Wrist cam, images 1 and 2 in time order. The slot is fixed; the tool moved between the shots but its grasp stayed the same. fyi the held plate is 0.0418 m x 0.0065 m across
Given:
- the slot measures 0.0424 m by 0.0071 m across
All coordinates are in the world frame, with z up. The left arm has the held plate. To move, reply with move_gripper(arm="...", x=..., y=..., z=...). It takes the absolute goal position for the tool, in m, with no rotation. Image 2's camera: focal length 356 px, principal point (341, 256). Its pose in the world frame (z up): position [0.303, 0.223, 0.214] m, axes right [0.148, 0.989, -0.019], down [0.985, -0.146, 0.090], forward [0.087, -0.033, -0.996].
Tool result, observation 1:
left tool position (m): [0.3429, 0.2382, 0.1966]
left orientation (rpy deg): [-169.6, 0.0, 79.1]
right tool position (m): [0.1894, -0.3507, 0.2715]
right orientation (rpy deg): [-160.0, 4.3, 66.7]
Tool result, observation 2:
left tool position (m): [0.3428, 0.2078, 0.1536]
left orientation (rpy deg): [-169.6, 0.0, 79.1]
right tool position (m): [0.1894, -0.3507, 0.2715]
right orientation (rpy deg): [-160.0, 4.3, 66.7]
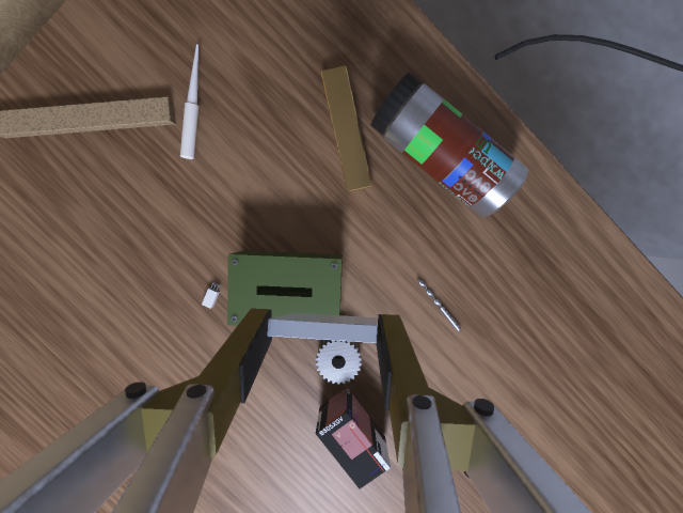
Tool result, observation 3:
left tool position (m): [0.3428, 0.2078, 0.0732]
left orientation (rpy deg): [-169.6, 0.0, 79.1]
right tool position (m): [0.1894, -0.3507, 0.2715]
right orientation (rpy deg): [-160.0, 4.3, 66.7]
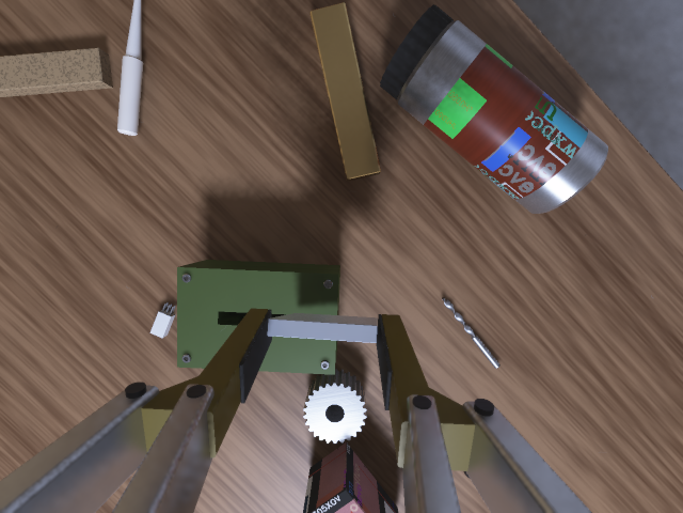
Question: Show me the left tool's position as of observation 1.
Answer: [0.3429, 0.2382, 0.1966]
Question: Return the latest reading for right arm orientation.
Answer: [-160.0, 4.3, 66.7]
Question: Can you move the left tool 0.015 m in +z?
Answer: move_gripper(arm="left", x=0.3428, y=0.2078, z=0.0882)
